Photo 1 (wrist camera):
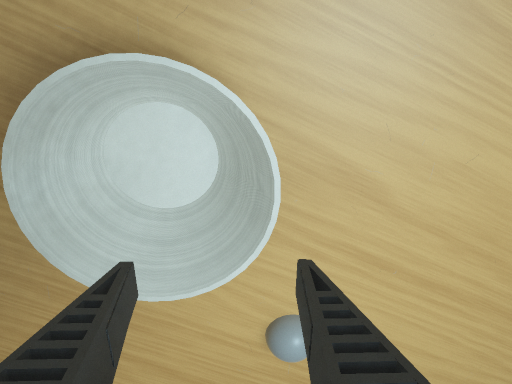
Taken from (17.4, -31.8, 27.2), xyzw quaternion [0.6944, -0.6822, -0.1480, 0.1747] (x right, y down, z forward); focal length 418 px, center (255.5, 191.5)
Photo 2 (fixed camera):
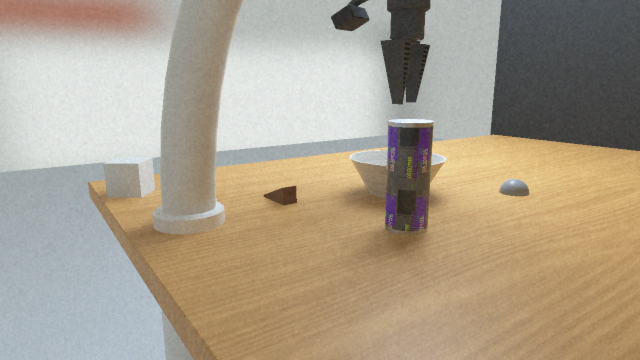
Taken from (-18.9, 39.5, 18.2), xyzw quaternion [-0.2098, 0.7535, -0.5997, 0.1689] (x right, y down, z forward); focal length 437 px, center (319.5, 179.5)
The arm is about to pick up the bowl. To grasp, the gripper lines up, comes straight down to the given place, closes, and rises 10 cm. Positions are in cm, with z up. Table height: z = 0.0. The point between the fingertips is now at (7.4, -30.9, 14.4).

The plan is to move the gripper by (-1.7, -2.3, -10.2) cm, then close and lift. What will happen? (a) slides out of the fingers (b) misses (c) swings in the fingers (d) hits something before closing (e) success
c

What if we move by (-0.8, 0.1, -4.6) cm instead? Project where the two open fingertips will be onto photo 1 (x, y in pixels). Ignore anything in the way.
(157, 232) and (282, 230)

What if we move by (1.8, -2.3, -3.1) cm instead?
(203, 200) and (344, 198)

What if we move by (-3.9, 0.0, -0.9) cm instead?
(149, 336) and (287, 333)
